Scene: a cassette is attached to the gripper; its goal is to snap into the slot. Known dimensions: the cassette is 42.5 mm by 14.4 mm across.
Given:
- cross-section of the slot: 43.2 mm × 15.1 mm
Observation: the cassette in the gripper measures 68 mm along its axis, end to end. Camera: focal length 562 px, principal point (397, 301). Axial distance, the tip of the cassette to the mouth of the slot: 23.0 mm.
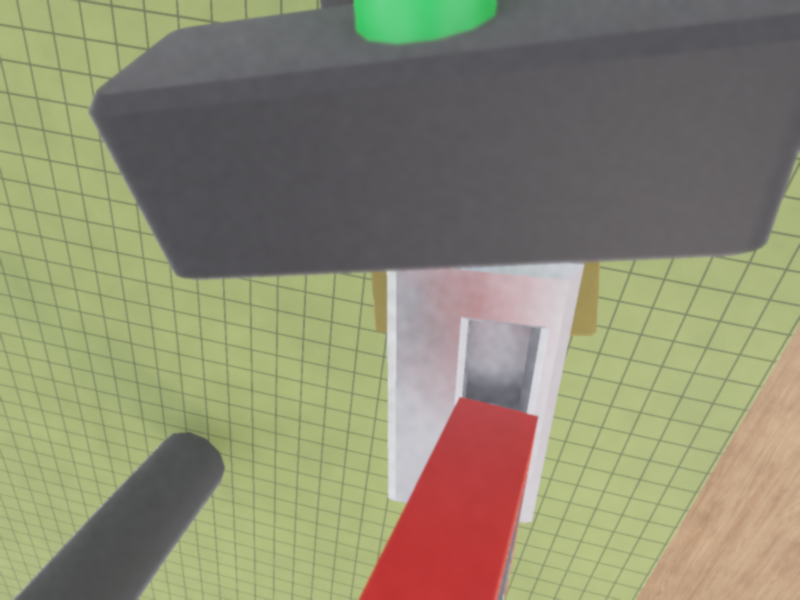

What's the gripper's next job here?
Tilt the cassette's tail end 9° right and 9° farther from the camera, pivoting on its leading end. Move the cassette 3 mm closer to the camera. Then guide it straight in.
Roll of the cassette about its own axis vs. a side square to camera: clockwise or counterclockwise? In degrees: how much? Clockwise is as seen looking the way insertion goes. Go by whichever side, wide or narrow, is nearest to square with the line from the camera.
7° counterclockwise
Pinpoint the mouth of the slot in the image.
(494, 406)
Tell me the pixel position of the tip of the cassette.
(485, 495)
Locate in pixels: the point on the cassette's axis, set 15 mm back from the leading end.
(466, 553)
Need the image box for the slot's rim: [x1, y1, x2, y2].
[455, 323, 541, 476]
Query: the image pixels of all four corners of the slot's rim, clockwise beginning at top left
(467, 323), (541, 332), (517, 476), (455, 466)
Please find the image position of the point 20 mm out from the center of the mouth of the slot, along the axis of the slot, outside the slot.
(489, 474)
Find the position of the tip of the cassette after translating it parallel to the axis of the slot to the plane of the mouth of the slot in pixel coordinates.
(492, 415)
